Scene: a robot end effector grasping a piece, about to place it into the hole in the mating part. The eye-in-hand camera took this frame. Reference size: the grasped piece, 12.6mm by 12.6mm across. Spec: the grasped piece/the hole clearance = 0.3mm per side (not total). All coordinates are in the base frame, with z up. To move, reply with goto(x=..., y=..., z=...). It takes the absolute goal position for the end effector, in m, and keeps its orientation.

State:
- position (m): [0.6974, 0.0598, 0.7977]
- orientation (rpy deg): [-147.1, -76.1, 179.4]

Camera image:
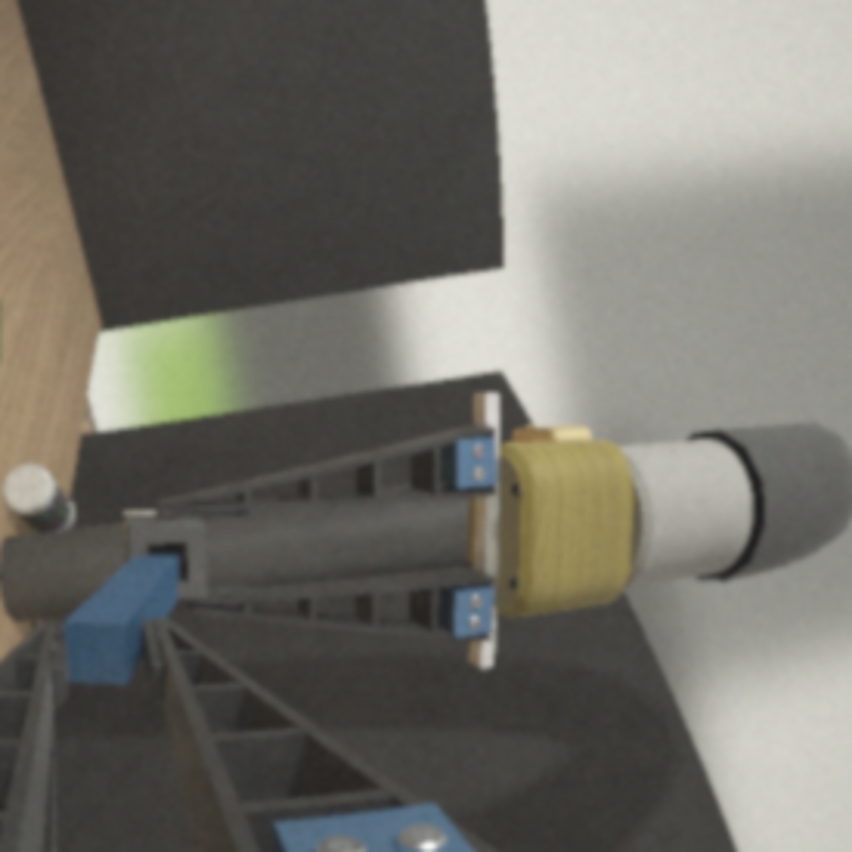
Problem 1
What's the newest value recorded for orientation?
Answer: [-147.1, -76.1, 179.4]
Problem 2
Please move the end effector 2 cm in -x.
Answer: goto(x=0.6774, y=0.0598, z=0.7977)
